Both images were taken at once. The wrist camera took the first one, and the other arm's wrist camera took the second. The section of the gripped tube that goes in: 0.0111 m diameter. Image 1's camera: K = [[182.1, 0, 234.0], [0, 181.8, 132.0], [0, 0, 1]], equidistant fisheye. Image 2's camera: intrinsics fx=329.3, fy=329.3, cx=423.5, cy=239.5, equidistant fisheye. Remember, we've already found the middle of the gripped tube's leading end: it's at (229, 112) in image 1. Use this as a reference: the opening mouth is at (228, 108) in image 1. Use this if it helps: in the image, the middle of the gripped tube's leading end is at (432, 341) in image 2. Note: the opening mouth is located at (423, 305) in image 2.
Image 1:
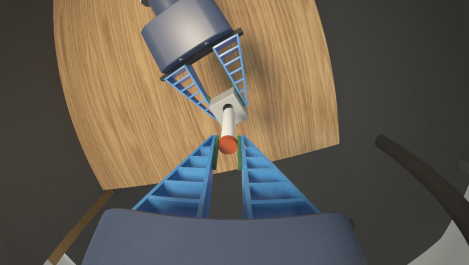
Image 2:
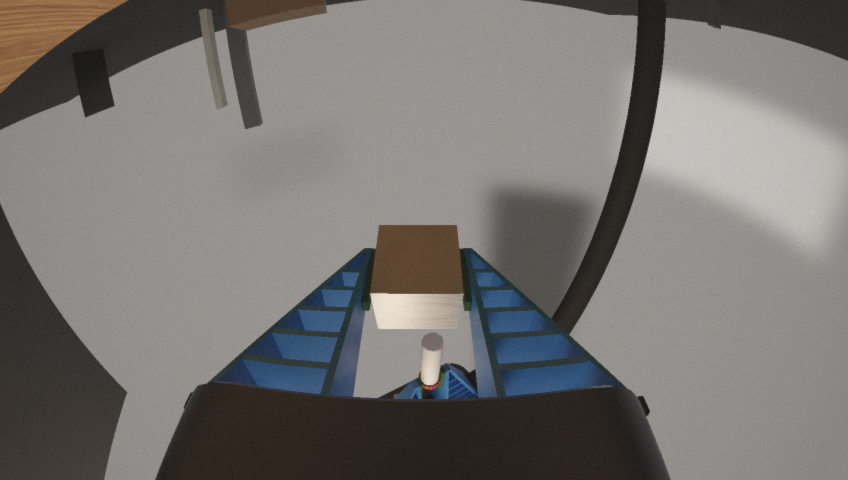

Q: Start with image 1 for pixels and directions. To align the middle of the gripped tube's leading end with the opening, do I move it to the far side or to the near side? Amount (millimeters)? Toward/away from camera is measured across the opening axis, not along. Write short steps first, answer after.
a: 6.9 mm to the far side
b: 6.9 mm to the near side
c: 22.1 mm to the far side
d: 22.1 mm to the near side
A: Image 1: tip at (229, 112), opening at (228, 108)
Image 2: tip at (432, 341), opening at (423, 305)
Let g be the gap along the axis, d the offset away from image 1's camera, and s the offset to the right in image 1
s ≈ 1.3 mm
In image 1 it looks 3.7 mm out along the axis: 0.4 g + 0.91 d - 0.01 s = 3.7
In image 2 it looks 17.9 mm out along the axis: 0.54 g - 0.72 d - 0.44 s = 17.9
Solving: g = 25.0 mm, d = -6.9 mm
=> a

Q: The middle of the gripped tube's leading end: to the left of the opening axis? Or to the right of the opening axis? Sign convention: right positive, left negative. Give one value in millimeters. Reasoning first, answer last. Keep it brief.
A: Tip at (229, 112), opening at (228, 108)
Gap along the axis ≈ 24.9 mm
Pushed straight in, it lands at (229, 103)
Its miss has a component of 1.1 px right
Scale that way ≈ 0.9 px/mm
Offset = 1.1 / 0.9 = 1.2 mm
=> +1.2

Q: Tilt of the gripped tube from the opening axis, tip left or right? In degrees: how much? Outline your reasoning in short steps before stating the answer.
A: Tip at (229, 112)
50 mm back along its center line: (228, 142)
If it were straight, that would be at (228, 141)
The difference has a component of 0.7 px left
At about 1.36 px/mm, that's 0.7 / 1.36 = 0.5 mm
Its back end leans asin(0.5 / 50) = 1° that way, so its tip points right
=> 1° right
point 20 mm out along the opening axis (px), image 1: (227, 116)
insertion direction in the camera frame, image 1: [-0.02, -0.52, 0.85]
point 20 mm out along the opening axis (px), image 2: (423, 327)
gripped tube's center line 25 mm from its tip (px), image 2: (431, 361)
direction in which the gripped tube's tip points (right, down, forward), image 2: [0.02, -0.69, -0.72]
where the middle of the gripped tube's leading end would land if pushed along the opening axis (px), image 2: (434, 315)
